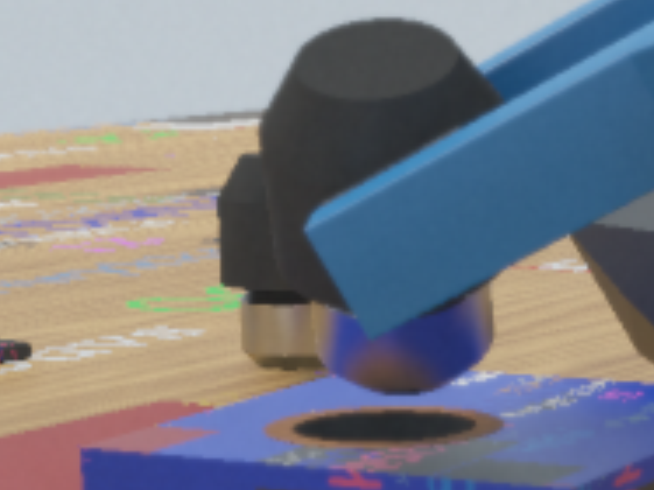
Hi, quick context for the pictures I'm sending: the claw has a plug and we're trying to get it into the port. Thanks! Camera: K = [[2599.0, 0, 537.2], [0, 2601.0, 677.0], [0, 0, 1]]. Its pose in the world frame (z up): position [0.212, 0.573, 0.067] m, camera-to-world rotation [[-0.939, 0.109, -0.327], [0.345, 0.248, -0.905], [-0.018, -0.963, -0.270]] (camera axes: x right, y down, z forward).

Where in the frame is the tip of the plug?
[407, 359]
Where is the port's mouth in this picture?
[384, 426]
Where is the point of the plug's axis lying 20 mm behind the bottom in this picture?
[390, 194]
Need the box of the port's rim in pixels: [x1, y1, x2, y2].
[292, 410, 476, 443]
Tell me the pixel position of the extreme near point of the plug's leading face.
[410, 395]
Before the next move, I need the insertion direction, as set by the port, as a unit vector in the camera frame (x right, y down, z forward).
[0.02, 0.96, 0.27]
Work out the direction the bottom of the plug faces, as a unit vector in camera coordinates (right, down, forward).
[0.05, 0.74, 0.67]
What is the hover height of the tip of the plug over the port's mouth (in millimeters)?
6.4
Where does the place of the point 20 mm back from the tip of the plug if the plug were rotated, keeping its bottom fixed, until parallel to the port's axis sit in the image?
[401, 166]
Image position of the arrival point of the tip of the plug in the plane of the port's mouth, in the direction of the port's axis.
[409, 419]
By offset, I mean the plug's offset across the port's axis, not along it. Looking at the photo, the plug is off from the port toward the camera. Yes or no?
No
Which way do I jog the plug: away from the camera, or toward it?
toward
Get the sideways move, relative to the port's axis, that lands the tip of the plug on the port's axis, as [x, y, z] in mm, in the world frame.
[3.6, 2.7, 0.0]
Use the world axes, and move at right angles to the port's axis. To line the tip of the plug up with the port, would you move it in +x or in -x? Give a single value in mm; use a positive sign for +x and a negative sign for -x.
3.6
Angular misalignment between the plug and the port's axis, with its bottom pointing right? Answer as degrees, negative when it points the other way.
3.6
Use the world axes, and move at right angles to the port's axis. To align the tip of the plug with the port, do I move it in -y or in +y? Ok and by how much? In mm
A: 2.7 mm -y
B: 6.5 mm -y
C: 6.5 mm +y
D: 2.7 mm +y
D
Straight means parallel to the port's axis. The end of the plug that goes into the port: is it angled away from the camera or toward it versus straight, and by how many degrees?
Away from the camera, 26.2°
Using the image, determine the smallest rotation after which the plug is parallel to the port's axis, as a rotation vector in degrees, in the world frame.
[24, -11, 0]
